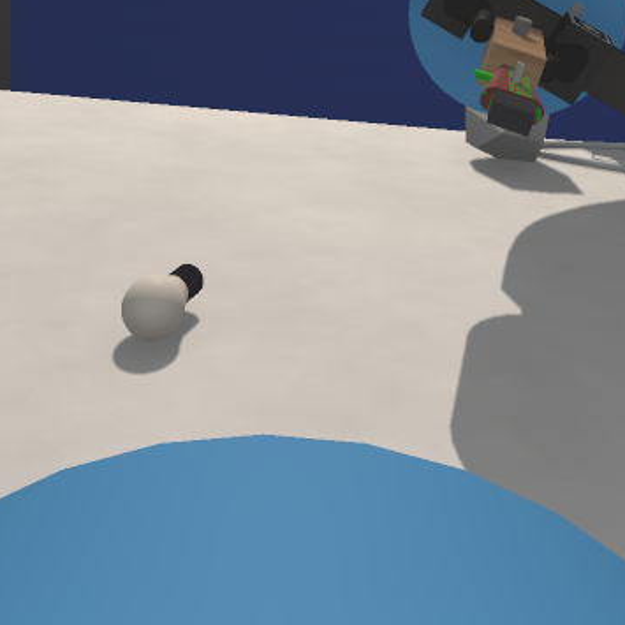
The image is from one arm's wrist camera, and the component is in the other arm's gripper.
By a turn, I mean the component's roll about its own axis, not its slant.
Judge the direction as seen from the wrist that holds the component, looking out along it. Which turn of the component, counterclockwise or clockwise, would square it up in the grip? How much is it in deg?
13 degrees counterclockwise
